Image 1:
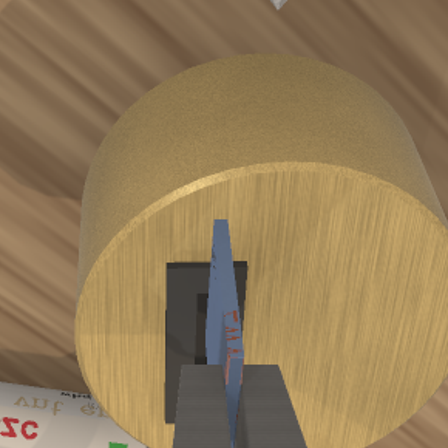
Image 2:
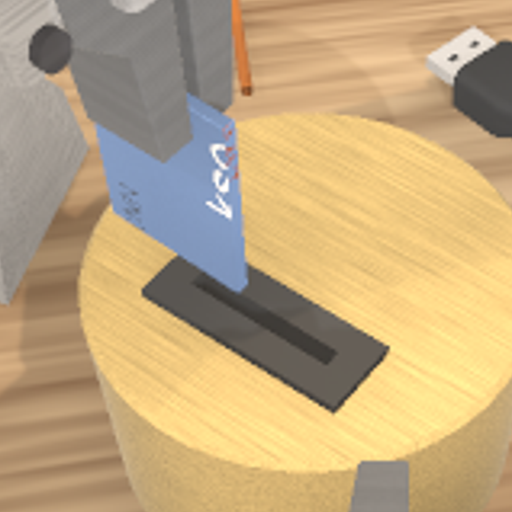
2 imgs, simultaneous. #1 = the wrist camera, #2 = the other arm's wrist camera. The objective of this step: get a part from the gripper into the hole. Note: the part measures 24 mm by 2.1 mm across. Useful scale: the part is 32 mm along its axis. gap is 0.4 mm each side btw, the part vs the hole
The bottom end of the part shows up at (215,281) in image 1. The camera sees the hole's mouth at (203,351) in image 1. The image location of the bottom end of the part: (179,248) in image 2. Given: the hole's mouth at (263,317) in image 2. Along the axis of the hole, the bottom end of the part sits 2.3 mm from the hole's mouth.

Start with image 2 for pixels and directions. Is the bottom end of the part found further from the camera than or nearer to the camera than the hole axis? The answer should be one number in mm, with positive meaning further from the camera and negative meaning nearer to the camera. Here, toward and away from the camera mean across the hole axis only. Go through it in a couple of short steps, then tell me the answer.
Image 2: leading end at (179,248), hole at (263,317)
Image 1: leading end at (215,281), hole at (203,351)
Let g be the gap along the axis, d the offset away from image 2's camera, and s the offset to the right in image 2
s ≈ -10.8 mm
In image 2 it looks 10.8 mm out along the axis: 0.62 g + 0.78 d + 0.04 s = 10.8
In image 1 it looks -11.0 mm out along the axis: 0.64 g - 0.48 d + 0.6 s = -11.0
Solving: g = 2.3 mm, d = 12.5 mm
So: 12.5
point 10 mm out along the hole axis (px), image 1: (207,389)
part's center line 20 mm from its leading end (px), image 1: (224,364)
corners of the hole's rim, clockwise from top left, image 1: (197,293), (214,293), (209,403), (193,403)
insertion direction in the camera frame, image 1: [0.00, -0.69, 0.73]
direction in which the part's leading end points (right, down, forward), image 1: [0.00, -0.71, 0.71]
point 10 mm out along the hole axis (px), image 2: (259,272)
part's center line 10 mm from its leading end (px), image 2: (172,201)
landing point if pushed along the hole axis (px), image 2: (181,259)
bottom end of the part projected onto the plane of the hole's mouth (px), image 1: (214,273)

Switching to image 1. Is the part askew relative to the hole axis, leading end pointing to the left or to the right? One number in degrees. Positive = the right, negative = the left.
0

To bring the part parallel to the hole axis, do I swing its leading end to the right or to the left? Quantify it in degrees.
0°

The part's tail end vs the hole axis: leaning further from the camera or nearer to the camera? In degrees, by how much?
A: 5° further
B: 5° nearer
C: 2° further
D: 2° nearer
C
